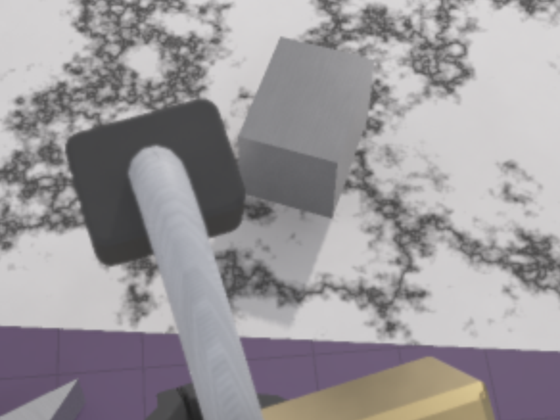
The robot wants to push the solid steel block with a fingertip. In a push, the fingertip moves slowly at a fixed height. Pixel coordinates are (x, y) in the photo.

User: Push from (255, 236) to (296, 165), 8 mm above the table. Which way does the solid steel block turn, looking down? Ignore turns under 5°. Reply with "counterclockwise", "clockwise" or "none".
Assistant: none

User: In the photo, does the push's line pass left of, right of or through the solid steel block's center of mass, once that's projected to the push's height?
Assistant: Through it

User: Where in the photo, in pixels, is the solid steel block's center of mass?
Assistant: (306, 127)
